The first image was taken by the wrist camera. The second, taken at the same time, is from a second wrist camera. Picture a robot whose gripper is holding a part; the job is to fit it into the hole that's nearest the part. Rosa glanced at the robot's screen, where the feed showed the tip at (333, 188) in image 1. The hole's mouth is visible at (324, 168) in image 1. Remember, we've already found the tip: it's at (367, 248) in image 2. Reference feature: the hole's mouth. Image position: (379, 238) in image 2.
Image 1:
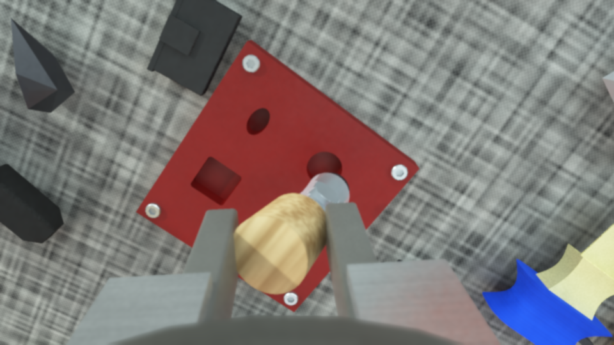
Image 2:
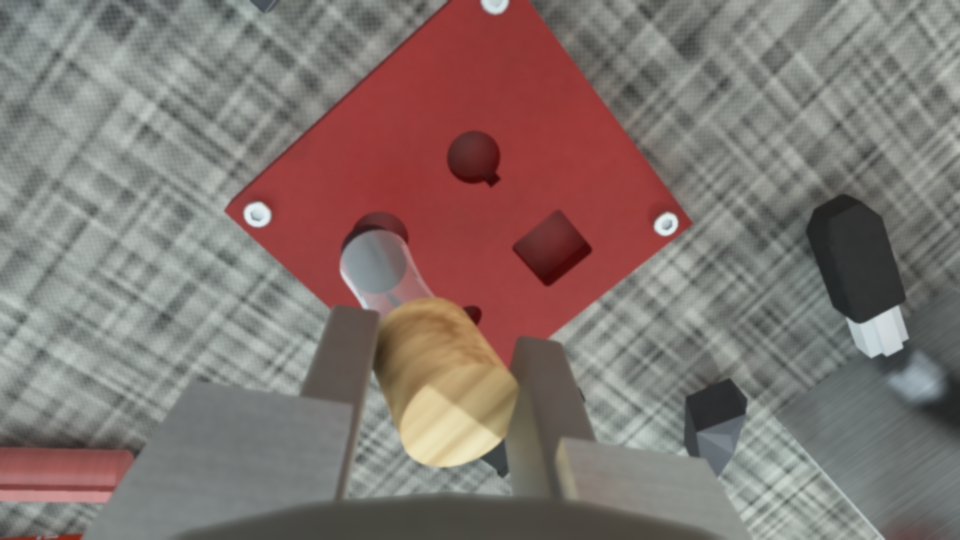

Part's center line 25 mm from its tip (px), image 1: (311, 211)
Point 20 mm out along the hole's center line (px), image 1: (324, 187)
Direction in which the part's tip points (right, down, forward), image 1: [0.33, -0.25, 0.91]
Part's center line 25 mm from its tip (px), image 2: (400, 307)
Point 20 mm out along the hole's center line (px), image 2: (379, 270)
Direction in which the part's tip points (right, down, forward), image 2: [-0.38, -0.48, 0.79]
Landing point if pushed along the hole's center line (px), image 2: (368, 226)
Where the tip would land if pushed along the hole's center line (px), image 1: (332, 175)
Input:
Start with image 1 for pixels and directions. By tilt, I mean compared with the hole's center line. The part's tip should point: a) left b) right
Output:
a
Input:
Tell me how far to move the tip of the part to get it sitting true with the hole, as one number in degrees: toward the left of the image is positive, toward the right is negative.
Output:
16°
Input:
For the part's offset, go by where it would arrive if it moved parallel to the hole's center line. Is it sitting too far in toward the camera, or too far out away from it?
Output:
Too far out away from it
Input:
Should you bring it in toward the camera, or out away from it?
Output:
In toward the camera
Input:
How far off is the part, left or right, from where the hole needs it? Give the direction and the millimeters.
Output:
3.0 mm right
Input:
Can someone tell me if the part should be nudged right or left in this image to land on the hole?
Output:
It should be nudged left.
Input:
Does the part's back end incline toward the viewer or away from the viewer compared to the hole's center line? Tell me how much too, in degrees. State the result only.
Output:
5° toward
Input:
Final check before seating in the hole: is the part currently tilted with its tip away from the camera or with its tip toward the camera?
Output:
It is tilted with its tip 5° away from the camera.
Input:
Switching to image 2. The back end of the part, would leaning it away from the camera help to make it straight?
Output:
No
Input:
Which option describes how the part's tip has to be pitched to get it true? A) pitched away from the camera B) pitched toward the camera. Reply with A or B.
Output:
A
